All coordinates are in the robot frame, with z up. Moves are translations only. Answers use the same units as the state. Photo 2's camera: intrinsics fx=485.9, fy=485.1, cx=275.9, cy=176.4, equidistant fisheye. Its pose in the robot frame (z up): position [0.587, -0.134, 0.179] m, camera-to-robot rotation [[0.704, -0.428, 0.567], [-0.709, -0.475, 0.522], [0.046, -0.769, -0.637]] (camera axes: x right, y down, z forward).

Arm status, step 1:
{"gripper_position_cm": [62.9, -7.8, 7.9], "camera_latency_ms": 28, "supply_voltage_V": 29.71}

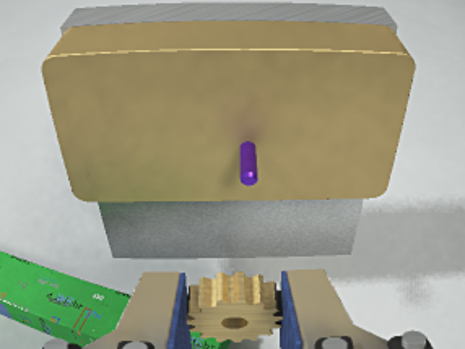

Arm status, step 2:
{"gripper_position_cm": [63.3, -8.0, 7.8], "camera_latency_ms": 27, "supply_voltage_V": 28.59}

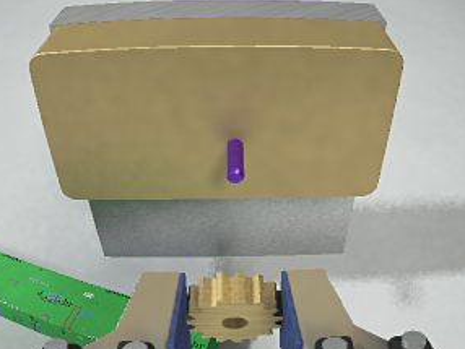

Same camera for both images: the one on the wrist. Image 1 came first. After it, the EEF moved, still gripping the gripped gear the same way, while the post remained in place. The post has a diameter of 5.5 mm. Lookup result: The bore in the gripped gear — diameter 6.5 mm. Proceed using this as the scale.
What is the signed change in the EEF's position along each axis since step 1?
[0.4, -0.2, -0.1]

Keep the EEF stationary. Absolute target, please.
[63.3, -8.0, 7.8]

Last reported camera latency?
27 ms
